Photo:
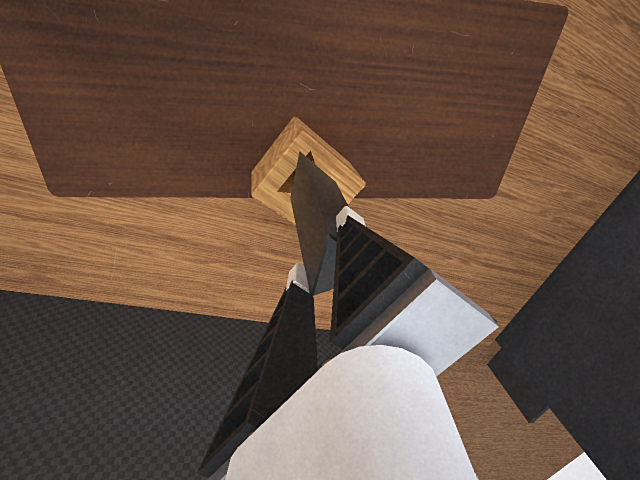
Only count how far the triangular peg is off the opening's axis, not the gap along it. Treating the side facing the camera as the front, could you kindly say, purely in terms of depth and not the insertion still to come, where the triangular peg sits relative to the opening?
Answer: In front of it
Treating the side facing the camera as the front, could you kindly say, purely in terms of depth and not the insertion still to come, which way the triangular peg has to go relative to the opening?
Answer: Toward the back
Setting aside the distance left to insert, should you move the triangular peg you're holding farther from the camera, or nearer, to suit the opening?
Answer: Farther
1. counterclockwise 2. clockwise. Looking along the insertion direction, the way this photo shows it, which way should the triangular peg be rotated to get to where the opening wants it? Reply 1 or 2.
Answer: 2
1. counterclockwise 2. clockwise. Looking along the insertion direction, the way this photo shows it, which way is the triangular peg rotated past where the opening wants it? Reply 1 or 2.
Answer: 1
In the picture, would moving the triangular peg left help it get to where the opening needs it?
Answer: Yes
